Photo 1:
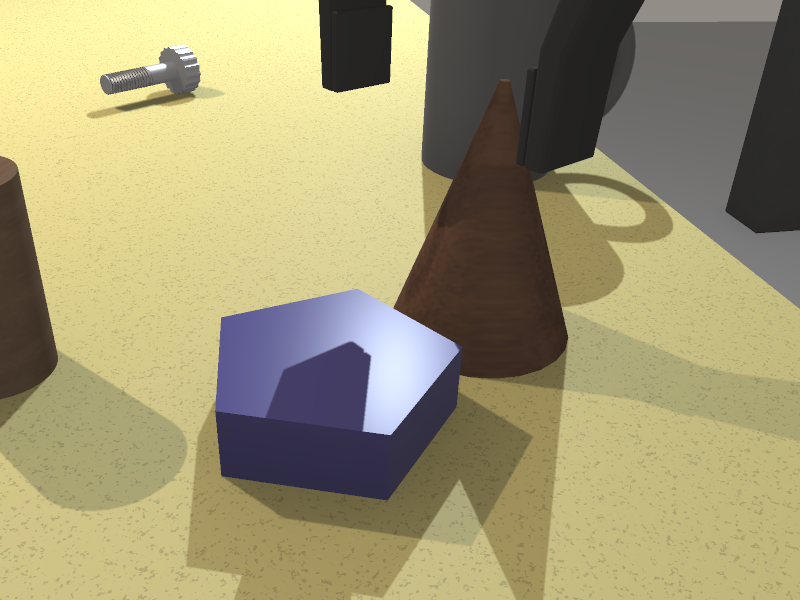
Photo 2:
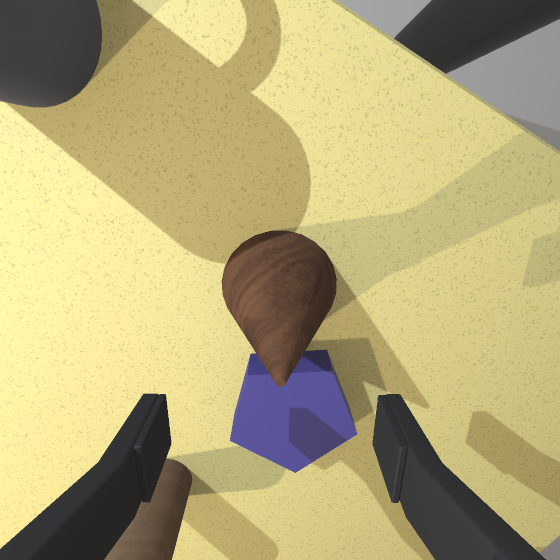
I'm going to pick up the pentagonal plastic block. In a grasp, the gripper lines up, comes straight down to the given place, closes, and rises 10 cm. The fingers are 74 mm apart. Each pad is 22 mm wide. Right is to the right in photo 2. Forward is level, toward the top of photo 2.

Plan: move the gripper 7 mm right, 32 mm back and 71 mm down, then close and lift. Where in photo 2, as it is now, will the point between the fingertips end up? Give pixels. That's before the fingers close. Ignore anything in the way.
(286, 377)

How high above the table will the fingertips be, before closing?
7 mm

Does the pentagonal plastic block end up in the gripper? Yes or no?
Yes
